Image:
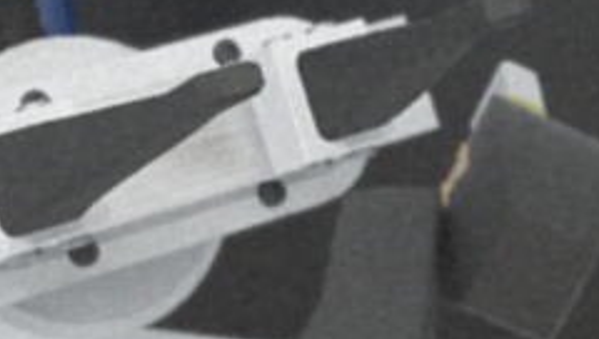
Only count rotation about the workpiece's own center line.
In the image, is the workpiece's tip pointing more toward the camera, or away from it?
Away
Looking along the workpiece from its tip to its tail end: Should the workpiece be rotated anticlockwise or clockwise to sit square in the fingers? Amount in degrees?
Clockwise, 27°
